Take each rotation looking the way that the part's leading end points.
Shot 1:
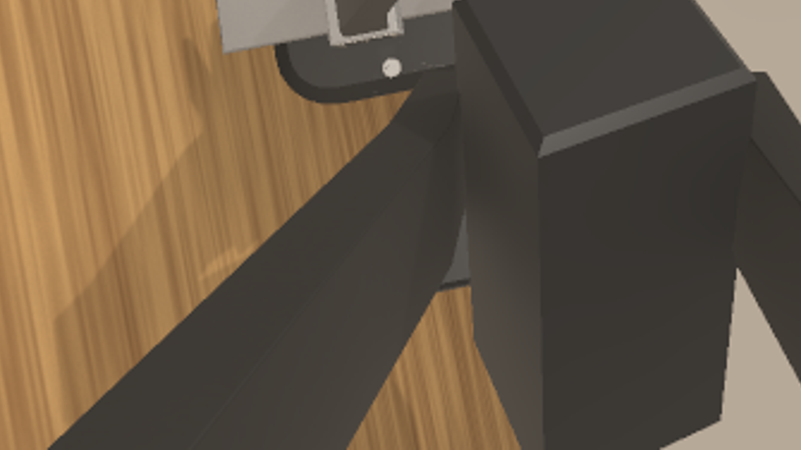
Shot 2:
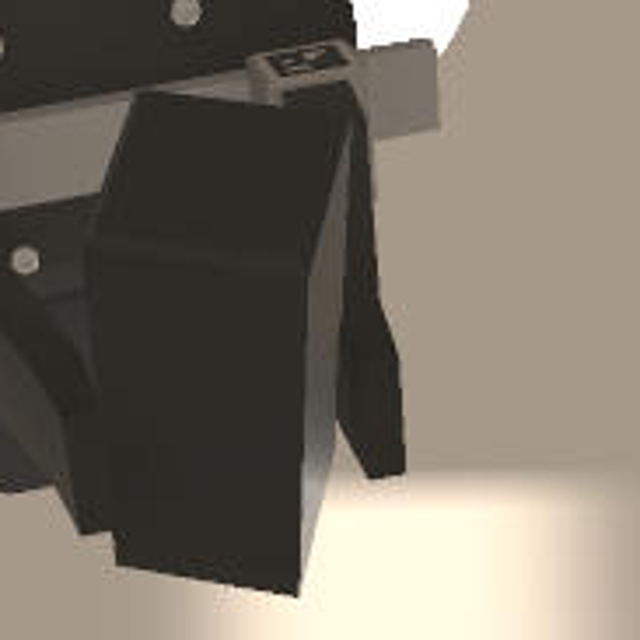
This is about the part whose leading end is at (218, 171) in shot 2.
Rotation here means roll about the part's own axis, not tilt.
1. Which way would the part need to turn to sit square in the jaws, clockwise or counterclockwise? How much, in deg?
clockwise, 25°
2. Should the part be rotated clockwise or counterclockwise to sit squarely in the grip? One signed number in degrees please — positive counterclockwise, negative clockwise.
-25
